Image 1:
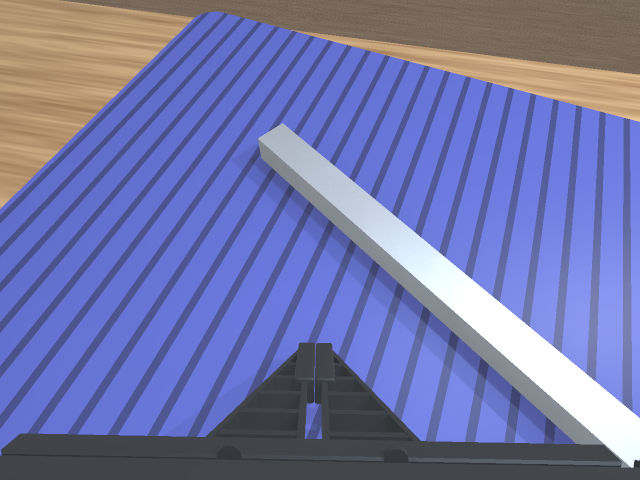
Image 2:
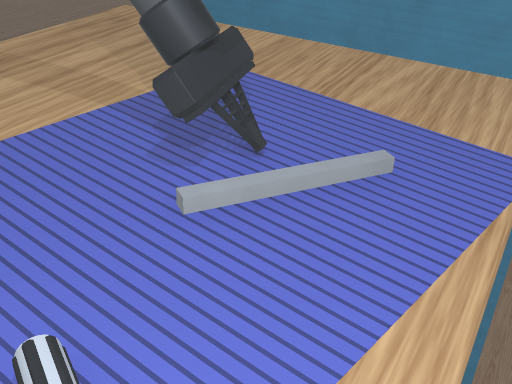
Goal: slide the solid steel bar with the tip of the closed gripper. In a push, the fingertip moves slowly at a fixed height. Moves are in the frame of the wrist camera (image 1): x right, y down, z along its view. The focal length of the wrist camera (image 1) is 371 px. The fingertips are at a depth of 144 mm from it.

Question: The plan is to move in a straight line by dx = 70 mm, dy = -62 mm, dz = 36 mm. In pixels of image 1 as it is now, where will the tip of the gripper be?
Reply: (460, 202)

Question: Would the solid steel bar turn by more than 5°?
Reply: Yes

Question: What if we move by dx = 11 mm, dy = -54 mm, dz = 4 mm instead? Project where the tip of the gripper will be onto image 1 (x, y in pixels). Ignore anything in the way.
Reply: (343, 215)
